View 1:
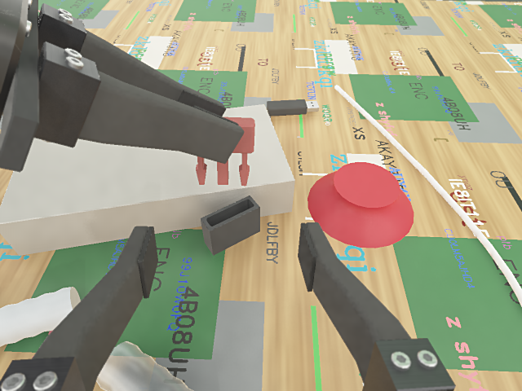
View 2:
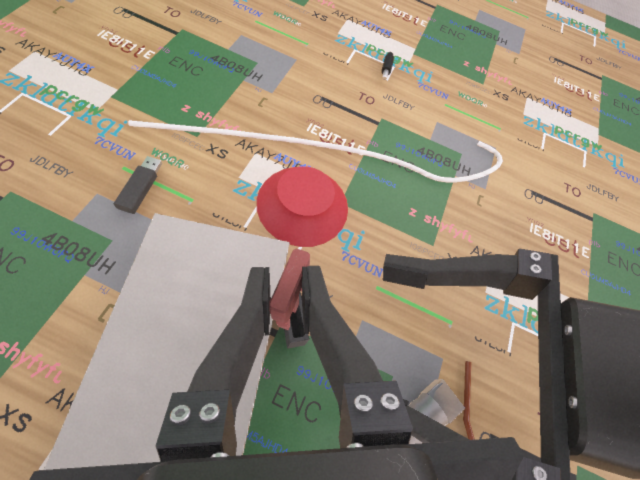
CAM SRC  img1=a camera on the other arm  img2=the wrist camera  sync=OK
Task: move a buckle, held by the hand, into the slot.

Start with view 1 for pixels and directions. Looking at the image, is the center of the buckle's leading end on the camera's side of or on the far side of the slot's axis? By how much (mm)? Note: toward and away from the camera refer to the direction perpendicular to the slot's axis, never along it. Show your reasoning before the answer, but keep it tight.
View 1: lower end at [223, 182], slot at [230, 212]
View 2: lower end at [292, 306], slot at [294, 312]
Let g be the gap along the axis, d the offset away from view 1's camera, and s the offset to the right in view 1
s ≈ -2.8 mm
In view 1 it looks 18.2 mm out along the axis: 0.65 g + 0.76 d + 0.01 s = 18.2
In view 2 it looks -3.0 mm across the axis (right is positive): -0.99 d - 0.11 s = -3.0
Solving: g = 24.1 mm, d = 3.3 mm
Answer: Far side, 3.3 mm
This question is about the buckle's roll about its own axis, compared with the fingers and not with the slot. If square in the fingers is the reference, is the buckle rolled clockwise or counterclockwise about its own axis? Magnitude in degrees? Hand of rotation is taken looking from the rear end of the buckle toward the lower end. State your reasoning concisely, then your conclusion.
Across its lower end, its midline runs from [199, 181] to [246, 182]
Square in the fingers, that would run from [200, 187] to [244, 177]
So it's rolled about 23° clockwise
Answer: Clockwise, 23°
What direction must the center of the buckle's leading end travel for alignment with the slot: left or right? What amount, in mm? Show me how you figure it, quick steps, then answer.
Lower end at [223, 182], slot at [230, 212]
Gap along the axis ≈ 24.0 mm
Pushed straight in, it lands at [225, 208]
Its miss has a component of 4.4 px left
Scale that way ≈ 1.57 px/mm
Offset = 4.4 / 1.57 = 2.8 mm
Answer: Right, 2.8 mm
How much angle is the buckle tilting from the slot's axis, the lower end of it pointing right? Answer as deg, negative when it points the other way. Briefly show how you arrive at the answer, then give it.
Lower end at [223, 182]
10 mm back along its center line: [222, 168]
If it were straight, that would be at [221, 169]
The difference has a component of 1.1 px right
At about 1.75 px/mm, that's 1.1 / 1.75 = 0.6 mm
Its rear end leans asin(0.6 / 10) = 3° that way, so its lower end points left
Answer: -3
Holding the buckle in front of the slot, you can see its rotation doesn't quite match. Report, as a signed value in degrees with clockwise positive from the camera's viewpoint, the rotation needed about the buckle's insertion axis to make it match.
-32 degrees
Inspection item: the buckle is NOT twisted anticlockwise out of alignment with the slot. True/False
True
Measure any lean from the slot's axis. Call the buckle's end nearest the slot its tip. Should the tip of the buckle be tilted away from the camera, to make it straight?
Yes
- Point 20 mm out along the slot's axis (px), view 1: [228, 190]
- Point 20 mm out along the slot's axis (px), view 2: [298, 305]
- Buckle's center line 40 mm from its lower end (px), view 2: [290, 278]
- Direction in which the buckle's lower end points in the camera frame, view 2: [-0.04, 0.50, 0.86]
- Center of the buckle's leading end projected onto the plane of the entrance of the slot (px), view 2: [288, 315]
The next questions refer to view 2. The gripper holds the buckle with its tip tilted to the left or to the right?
The tip is tilted to the right.
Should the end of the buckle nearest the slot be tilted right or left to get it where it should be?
left
